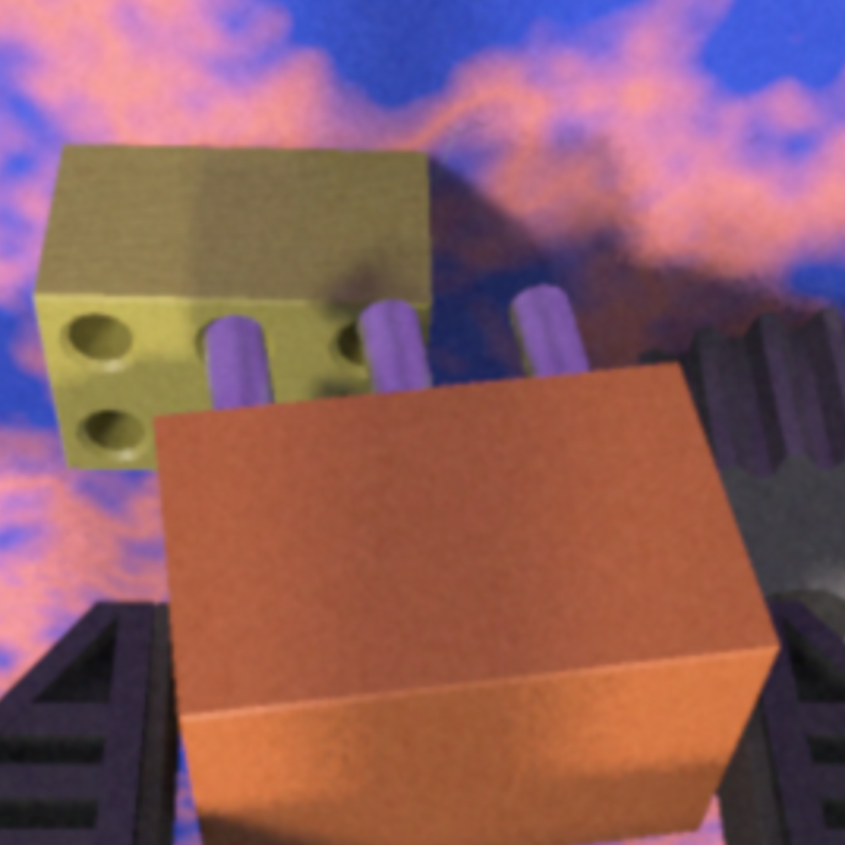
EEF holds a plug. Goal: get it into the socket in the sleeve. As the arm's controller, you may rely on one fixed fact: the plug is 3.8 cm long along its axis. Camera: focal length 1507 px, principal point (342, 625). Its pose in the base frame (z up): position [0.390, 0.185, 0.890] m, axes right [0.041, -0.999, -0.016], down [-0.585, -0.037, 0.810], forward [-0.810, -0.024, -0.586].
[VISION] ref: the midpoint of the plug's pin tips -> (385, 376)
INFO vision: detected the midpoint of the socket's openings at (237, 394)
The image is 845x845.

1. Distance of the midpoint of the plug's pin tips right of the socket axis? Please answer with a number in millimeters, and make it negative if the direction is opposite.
12.8

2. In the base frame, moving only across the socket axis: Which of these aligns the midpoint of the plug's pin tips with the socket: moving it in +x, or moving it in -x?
-x

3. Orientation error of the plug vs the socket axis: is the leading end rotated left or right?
left

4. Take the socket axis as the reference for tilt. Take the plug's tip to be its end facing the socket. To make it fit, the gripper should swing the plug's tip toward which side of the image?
Right

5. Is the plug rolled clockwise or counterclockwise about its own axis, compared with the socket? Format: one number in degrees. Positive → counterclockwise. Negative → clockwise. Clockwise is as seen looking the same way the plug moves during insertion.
1

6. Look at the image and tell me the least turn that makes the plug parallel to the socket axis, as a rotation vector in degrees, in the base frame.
[-9, 1, 0]

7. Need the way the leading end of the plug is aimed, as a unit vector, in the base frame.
[0.02, 0.15, -0.99]

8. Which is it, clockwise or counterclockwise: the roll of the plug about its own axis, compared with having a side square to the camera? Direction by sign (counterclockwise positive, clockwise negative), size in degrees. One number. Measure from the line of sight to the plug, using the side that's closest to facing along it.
-10

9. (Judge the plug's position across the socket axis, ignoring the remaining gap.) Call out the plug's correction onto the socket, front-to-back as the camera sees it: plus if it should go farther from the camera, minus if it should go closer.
+13.5 mm

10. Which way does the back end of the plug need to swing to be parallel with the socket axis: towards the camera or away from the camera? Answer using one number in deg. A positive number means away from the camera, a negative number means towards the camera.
-1
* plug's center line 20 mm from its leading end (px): (426, 573)
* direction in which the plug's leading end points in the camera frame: [-0.14, -0.82, 0.56]
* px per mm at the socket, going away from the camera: 7.7
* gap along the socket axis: 10.5 mm
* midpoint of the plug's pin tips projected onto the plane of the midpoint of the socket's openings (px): (385, 289)
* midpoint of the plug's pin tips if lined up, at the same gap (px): (230, 479)
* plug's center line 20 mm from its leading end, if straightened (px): (386, 570)
